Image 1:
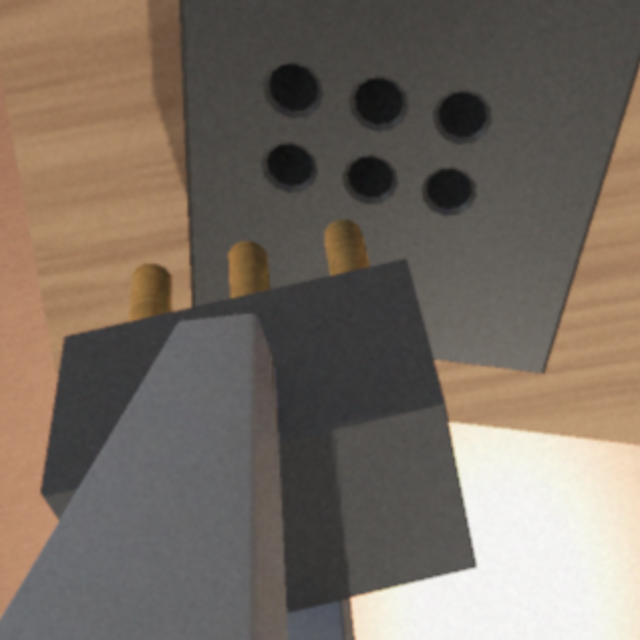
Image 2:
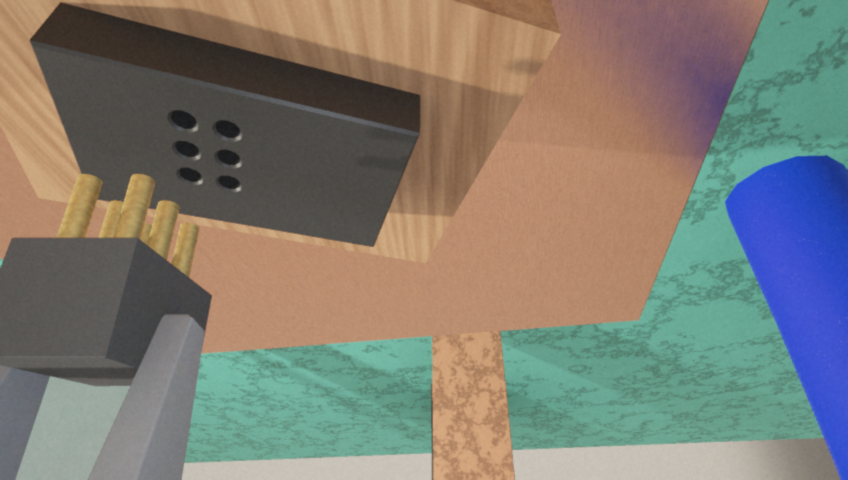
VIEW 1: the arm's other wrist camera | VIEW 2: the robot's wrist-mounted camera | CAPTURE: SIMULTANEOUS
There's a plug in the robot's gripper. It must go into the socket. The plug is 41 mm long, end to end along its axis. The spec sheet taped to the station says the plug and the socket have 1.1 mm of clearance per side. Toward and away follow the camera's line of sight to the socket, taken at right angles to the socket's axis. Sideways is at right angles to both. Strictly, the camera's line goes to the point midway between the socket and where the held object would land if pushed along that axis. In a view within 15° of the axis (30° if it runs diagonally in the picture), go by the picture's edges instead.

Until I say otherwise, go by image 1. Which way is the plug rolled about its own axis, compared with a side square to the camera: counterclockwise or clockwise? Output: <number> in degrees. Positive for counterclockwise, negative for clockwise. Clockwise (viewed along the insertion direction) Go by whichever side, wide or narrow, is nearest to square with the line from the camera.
12

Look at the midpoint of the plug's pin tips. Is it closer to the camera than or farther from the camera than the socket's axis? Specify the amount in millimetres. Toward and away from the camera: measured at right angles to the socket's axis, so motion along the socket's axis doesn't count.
8 mm farther

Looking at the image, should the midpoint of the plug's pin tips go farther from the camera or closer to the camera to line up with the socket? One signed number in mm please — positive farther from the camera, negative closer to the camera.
-8

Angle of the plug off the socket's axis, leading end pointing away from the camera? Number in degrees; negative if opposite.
4

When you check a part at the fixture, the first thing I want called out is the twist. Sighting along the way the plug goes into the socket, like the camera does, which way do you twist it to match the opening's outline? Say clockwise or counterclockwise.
clockwise

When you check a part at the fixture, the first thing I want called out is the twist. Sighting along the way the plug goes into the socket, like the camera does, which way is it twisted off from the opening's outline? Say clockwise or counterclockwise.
counterclockwise
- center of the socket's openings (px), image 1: (374, 143)
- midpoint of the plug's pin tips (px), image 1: (262, 297)
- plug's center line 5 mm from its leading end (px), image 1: (263, 320)
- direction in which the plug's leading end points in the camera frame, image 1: [-0.18, -0.71, 0.68]
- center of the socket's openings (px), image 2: (207, 155)
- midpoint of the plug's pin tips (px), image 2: (144, 205)
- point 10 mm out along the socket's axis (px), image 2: (198, 179)
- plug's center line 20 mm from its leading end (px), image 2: (124, 281)
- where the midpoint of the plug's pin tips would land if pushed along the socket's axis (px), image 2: (180, 121)
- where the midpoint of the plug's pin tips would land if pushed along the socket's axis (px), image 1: (290, 171)

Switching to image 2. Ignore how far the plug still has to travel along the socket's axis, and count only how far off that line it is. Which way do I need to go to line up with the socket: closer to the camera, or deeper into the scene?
Deeper into the scene.

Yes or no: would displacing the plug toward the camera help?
No

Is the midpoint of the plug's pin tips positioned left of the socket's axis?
yes

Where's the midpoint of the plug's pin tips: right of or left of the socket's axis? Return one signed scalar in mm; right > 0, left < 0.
-10
